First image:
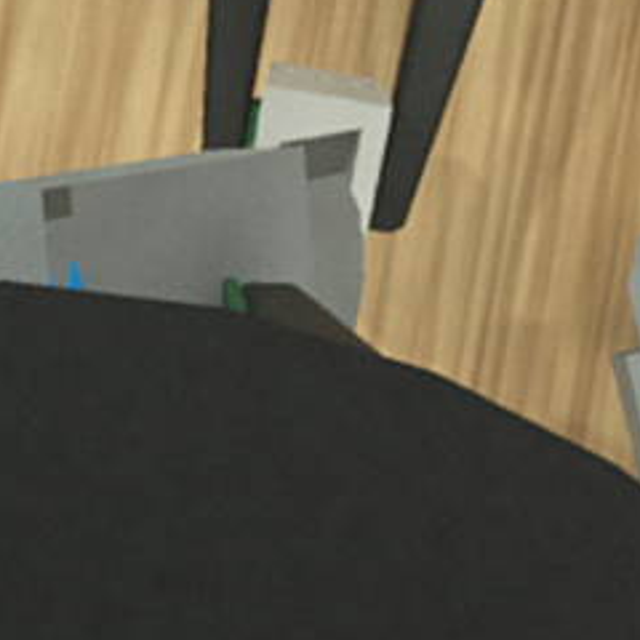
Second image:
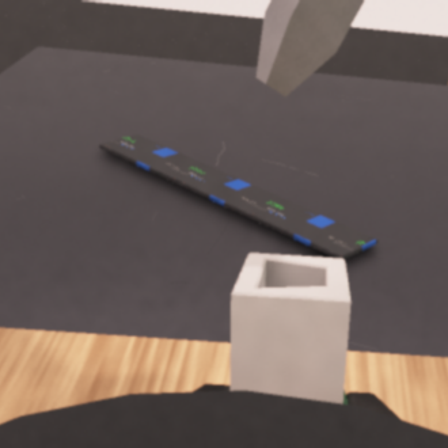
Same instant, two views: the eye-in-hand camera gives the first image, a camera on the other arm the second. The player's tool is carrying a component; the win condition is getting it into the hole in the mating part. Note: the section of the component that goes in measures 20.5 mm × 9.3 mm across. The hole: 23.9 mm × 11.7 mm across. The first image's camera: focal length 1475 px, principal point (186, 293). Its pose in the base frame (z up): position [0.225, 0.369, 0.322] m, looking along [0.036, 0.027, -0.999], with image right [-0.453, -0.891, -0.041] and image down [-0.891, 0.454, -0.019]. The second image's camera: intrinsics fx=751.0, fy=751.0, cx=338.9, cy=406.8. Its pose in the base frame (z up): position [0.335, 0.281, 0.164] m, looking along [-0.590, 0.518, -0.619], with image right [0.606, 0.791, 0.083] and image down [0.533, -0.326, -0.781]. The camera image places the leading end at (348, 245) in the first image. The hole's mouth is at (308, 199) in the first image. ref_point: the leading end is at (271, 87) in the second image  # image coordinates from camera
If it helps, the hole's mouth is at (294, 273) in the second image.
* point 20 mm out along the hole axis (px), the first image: (309, 226)
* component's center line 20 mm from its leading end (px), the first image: (275, 267)
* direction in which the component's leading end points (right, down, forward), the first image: [0.53, -0.16, 0.83]
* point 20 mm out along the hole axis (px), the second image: (299, 157)
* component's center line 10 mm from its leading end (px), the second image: (302, 29)
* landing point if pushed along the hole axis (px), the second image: (265, 272)
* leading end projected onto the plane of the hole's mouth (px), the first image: (343, 202)
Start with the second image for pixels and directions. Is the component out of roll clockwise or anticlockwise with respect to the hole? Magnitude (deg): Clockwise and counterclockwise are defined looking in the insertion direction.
16° anticlockwise
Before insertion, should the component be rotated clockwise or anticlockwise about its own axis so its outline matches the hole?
clockwise
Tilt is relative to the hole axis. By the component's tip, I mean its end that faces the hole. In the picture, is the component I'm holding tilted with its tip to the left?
Yes
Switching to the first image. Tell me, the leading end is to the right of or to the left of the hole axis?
right
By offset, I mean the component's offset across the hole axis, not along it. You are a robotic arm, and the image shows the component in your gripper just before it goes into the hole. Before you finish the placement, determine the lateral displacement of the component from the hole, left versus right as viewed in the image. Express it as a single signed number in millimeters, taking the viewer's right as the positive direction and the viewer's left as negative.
+5.2 mm
